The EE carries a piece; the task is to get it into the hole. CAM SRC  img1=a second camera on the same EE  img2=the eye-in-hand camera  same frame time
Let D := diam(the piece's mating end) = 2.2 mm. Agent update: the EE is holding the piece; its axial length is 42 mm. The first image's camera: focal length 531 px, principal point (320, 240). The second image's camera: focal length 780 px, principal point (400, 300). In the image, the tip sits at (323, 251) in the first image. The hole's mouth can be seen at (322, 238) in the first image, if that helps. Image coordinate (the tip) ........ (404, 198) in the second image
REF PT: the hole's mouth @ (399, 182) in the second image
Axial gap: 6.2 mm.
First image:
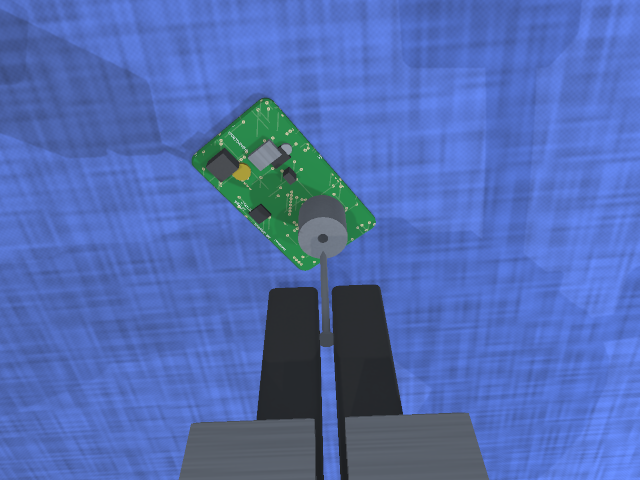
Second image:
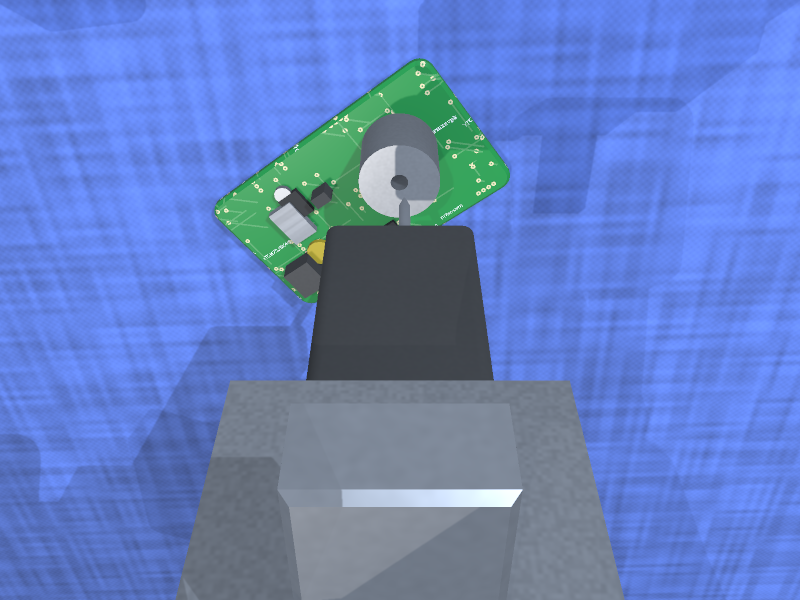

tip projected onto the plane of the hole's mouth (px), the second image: (404, 182)
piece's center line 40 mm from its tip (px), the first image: (326, 335)

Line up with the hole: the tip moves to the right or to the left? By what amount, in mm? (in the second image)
left, 1.0 mm

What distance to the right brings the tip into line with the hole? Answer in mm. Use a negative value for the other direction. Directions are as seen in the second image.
-1.0
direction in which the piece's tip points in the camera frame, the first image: [-0.02, -0.55, 0.84]
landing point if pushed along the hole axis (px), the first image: (322, 240)
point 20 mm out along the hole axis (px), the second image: (399, 235)
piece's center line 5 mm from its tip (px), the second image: (404, 211)

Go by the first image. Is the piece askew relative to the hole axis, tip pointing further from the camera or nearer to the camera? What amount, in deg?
0°
